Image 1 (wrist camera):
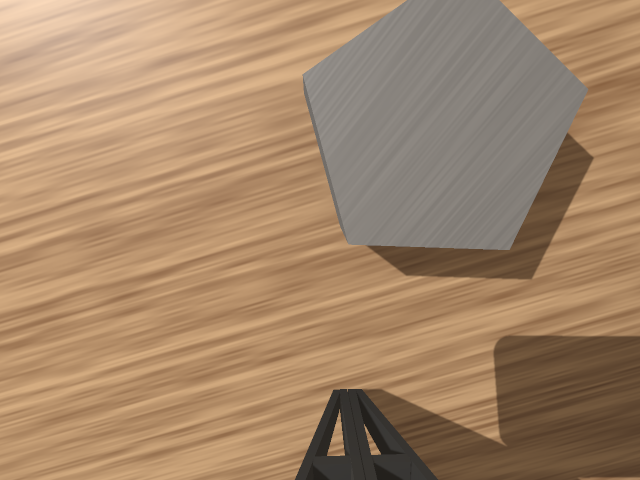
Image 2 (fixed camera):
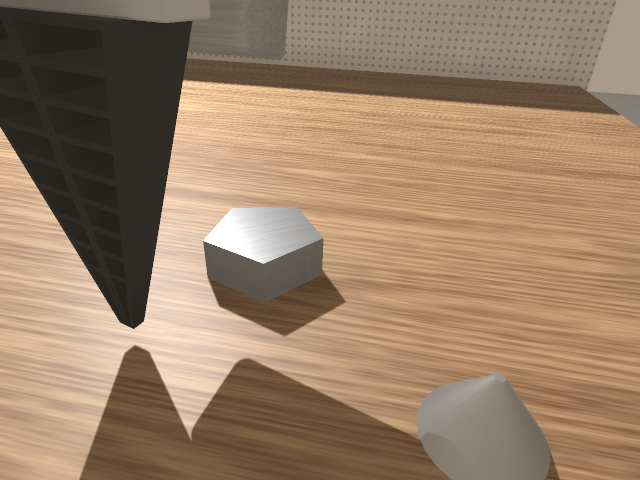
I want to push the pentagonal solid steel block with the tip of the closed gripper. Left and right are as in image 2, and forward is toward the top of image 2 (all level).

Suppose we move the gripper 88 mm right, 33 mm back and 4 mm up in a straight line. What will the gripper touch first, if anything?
Nothing
